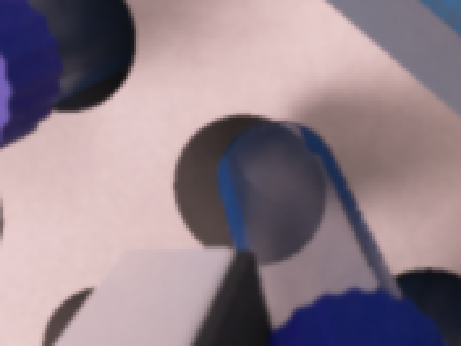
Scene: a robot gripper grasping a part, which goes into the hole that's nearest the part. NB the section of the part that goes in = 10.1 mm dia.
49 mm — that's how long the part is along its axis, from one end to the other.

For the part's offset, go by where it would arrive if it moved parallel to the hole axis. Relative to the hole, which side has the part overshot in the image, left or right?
Right
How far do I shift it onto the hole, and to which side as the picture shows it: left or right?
4 mm to the left
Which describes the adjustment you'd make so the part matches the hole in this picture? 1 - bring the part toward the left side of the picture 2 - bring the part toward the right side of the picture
1
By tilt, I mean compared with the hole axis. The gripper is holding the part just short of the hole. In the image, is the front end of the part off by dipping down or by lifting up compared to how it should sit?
up
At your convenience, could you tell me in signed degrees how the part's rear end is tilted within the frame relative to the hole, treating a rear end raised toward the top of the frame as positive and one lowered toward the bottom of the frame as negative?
-8.1°
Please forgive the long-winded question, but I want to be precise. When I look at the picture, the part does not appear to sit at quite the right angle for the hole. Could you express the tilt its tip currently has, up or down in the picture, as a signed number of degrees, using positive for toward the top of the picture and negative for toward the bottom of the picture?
+8.1°
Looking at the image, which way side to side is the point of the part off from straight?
Left
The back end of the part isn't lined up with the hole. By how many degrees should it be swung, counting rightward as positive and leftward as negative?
-19.5°
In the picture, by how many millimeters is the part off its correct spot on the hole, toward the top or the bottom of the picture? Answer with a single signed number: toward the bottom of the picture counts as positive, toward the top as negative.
-3 mm
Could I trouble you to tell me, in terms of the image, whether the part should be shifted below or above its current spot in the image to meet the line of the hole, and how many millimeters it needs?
Below, 3 mm
